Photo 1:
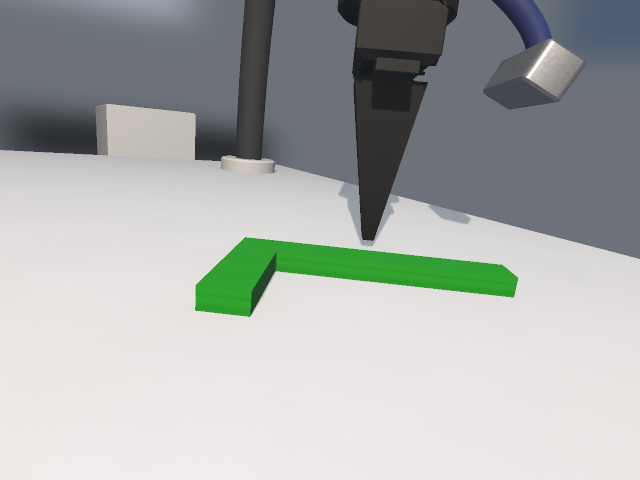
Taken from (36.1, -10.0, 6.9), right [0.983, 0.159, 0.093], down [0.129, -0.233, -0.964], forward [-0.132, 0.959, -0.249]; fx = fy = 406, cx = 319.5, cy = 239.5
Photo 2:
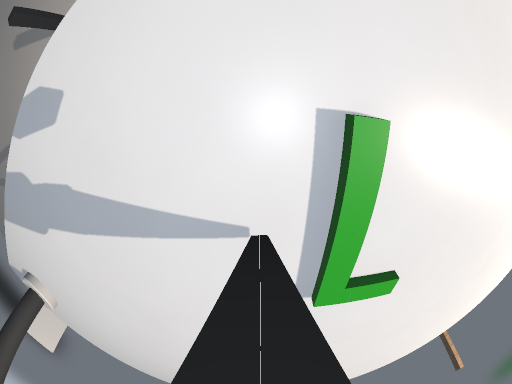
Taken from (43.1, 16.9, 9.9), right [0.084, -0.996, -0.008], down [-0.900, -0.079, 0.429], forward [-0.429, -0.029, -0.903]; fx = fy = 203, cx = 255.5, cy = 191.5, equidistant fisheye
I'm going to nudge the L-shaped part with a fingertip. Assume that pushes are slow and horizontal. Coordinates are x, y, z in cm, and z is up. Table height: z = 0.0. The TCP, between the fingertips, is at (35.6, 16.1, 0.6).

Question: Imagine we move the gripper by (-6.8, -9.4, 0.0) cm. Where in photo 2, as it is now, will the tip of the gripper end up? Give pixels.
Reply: (356, 300)

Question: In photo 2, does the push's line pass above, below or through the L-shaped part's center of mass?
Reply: Below it

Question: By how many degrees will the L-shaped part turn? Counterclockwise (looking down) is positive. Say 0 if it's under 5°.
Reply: 24
